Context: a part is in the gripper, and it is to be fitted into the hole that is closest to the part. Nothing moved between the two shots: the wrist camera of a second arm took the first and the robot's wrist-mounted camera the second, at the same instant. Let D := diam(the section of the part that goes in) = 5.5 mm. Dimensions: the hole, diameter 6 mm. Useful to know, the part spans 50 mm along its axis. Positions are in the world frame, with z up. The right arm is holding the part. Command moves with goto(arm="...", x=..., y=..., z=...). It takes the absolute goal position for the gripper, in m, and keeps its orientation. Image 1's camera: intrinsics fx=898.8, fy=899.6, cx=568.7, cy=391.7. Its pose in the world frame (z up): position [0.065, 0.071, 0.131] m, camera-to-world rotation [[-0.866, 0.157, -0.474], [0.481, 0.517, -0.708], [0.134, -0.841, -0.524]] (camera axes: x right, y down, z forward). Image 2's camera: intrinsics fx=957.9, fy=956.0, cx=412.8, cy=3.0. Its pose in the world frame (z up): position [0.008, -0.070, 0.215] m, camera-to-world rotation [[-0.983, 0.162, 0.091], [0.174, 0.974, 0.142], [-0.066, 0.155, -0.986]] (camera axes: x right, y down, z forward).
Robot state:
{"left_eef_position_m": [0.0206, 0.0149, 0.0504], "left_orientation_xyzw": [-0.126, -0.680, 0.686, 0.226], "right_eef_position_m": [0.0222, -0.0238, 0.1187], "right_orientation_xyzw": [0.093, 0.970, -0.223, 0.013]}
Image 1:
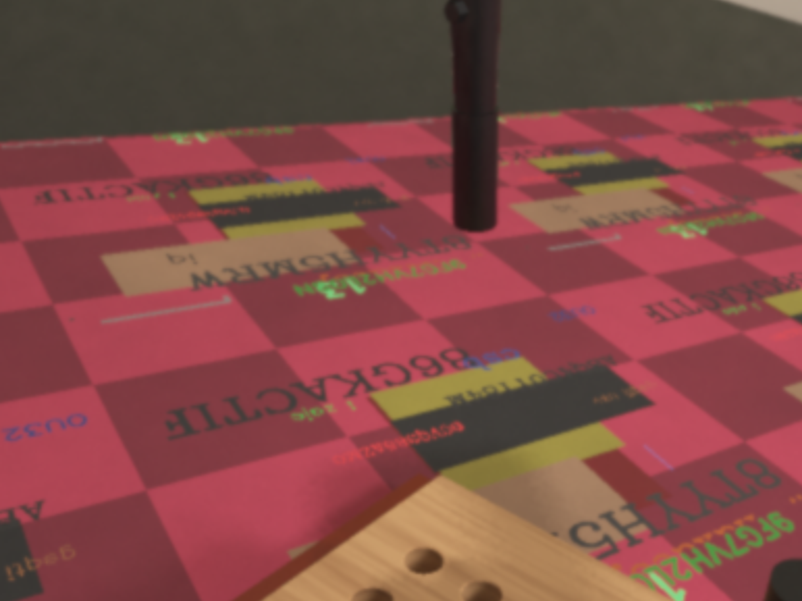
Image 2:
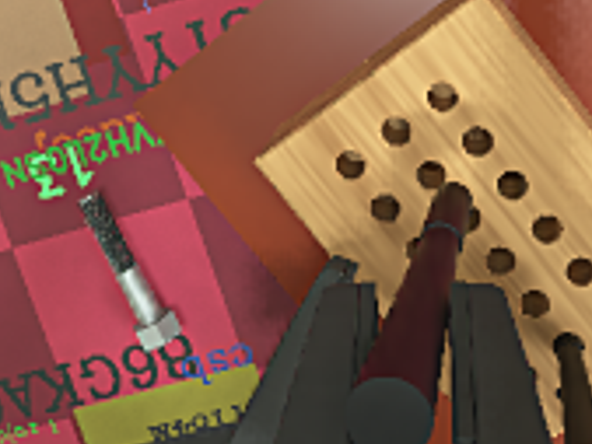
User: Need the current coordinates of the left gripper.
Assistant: [0.0206, 0.0149, 0.0504]
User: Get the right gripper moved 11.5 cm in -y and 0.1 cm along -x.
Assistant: goto(arm="right", x=0.0212, y=-0.1388, z=0.1187)
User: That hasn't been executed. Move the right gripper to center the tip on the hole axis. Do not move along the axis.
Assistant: goto(arm="right", x=0.0257, y=-0.0246, z=0.1187)
